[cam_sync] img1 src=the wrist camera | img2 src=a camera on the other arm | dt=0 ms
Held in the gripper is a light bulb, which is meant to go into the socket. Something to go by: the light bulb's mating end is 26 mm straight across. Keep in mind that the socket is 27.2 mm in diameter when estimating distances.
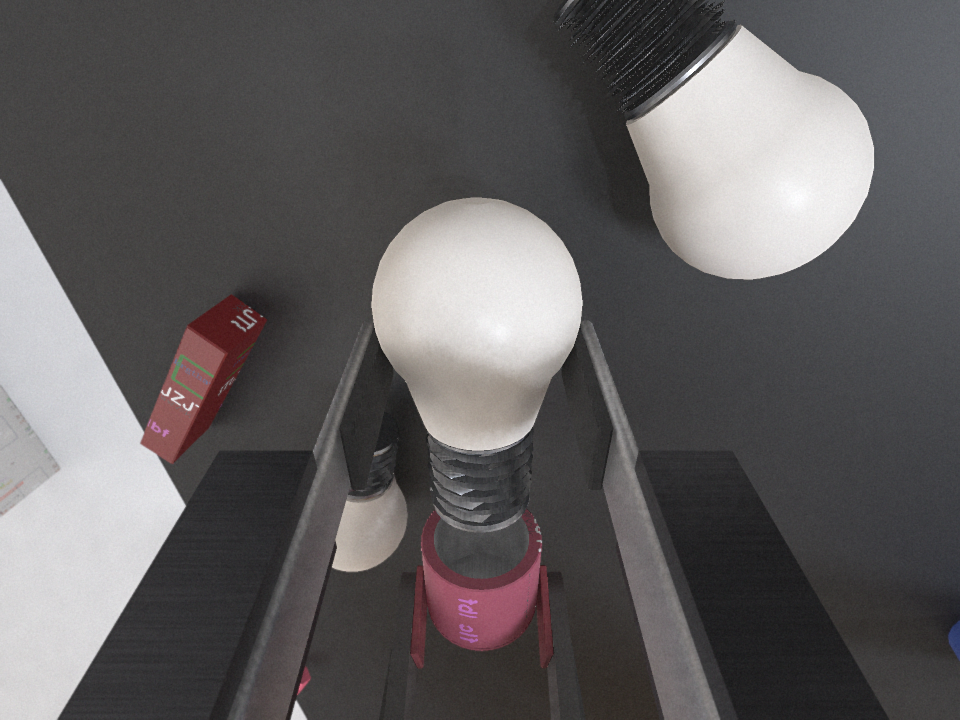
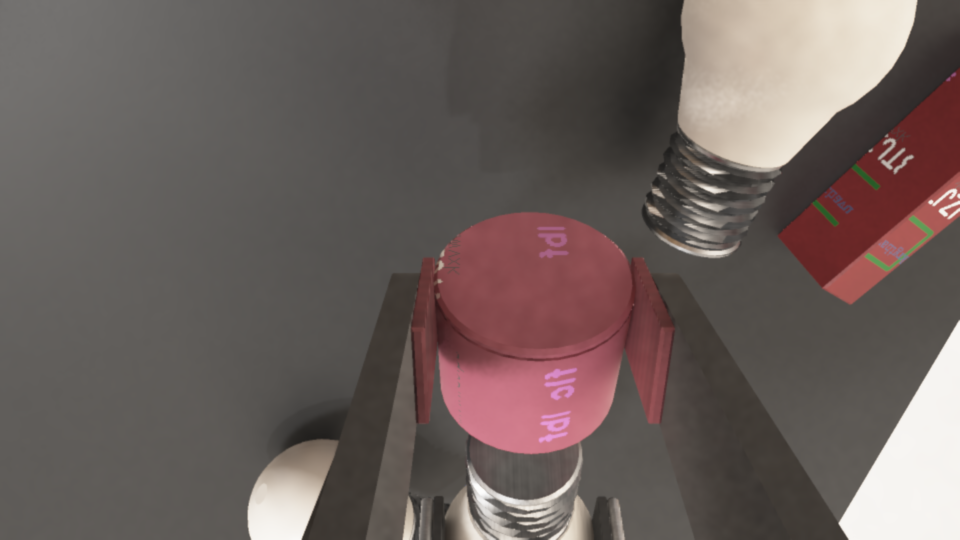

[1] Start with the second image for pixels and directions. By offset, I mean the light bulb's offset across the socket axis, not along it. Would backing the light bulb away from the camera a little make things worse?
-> No
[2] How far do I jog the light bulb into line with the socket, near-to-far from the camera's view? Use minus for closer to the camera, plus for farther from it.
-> +3.5 mm
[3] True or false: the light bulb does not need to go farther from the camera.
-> False
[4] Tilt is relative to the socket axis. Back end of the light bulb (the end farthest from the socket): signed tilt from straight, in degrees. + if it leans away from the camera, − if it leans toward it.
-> 2.8°
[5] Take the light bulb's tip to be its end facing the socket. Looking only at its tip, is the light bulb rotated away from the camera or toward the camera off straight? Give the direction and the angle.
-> Toward the camera, 2.8°
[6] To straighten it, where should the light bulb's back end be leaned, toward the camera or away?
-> It should be leaned toward the camera.
